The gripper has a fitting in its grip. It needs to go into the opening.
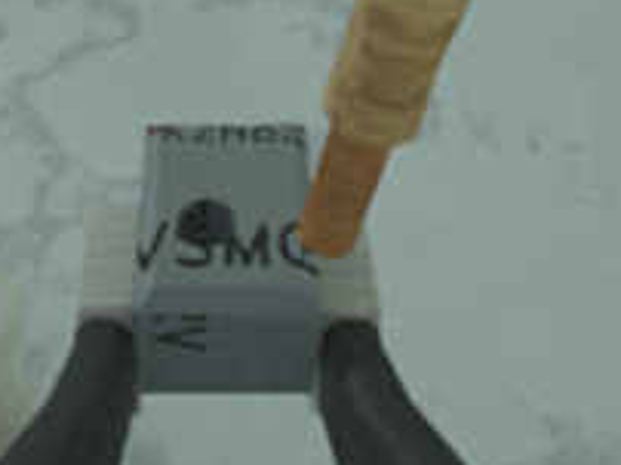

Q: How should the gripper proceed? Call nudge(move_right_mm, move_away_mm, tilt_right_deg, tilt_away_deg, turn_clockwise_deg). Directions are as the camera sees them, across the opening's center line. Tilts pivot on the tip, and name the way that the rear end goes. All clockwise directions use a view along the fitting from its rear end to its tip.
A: nudge(-11.2, 8.2, -10, -7, 0)
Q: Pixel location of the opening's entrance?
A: (207, 222)
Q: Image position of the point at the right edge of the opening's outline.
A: (237, 224)
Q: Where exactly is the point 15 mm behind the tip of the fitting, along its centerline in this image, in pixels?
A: (371, 108)
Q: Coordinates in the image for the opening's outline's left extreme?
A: (176, 220)
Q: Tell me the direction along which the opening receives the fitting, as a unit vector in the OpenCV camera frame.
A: [0.00, 0.75, 0.66]
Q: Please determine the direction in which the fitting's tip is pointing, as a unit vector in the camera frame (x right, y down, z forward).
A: [-0.19, 0.81, 0.56]
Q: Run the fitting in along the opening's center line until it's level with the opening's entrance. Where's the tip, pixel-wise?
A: (318, 299)
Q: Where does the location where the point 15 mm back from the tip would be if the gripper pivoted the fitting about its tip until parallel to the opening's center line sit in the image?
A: (338, 120)
